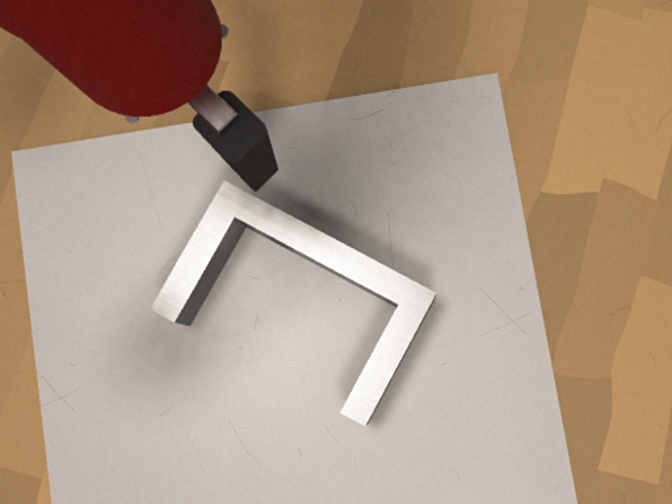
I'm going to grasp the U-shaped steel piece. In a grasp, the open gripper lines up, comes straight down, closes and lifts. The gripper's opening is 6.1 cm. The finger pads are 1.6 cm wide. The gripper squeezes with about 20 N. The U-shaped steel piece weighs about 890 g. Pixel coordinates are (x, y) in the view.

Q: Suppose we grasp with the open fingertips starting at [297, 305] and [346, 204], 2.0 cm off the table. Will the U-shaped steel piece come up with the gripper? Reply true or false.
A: true
